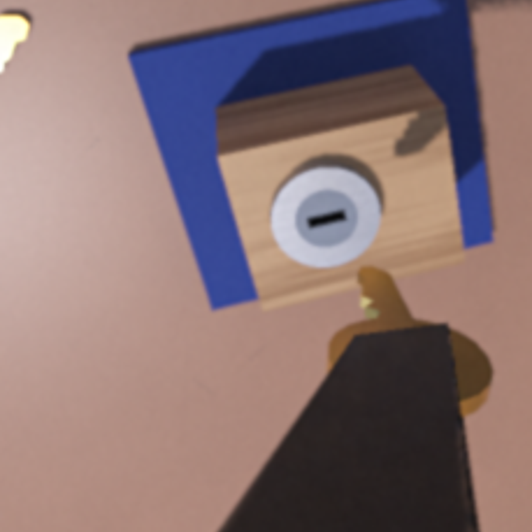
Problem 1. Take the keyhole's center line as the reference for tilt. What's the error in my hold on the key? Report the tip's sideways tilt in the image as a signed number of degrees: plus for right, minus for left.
-2°

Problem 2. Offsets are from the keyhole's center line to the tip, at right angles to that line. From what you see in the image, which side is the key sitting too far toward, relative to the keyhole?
The right

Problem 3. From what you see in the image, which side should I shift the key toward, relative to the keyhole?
The left

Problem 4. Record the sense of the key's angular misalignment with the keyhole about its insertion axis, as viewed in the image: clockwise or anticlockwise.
clockwise

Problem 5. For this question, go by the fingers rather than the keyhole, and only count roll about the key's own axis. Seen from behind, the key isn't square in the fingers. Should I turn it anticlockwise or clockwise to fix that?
anticlockwise

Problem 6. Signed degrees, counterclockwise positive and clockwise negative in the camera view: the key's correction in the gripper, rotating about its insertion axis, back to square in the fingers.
17°

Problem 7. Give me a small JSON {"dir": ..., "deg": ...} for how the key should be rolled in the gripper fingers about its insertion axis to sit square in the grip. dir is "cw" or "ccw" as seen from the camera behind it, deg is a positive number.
{"dir": "ccw", "deg": 17}
